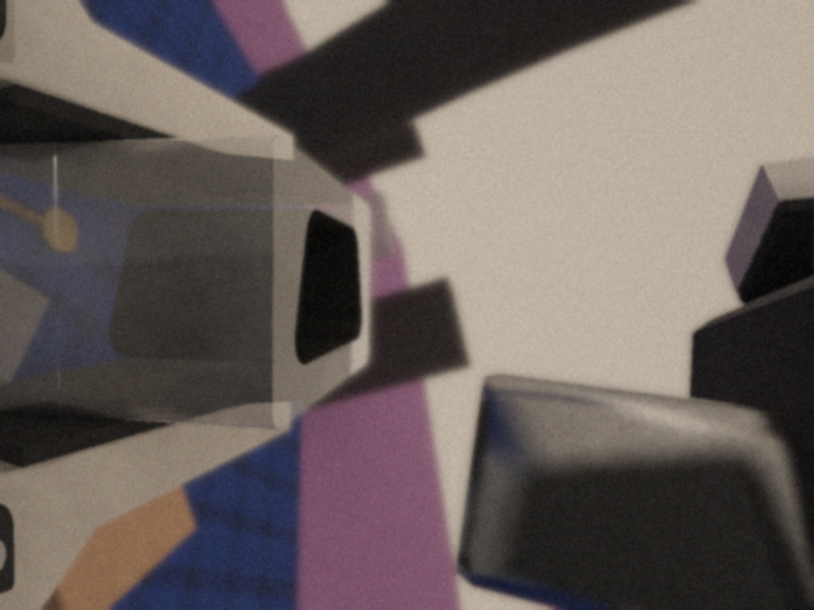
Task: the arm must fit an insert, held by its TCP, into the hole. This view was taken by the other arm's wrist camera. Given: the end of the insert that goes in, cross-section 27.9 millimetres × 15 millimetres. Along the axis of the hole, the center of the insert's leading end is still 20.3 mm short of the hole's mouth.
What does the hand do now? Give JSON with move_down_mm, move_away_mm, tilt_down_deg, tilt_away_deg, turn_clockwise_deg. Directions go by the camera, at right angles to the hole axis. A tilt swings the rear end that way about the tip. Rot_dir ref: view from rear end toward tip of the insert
{"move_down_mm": -18.4, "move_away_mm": 14.1, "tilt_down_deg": -5, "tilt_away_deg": 9, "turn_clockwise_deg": -12}
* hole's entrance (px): (337, 284)
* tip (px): (486, 450)
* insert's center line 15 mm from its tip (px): (655, 481)
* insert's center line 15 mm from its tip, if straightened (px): (648, 461)
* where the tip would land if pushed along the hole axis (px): (289, 437)
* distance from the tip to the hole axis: 23 mm
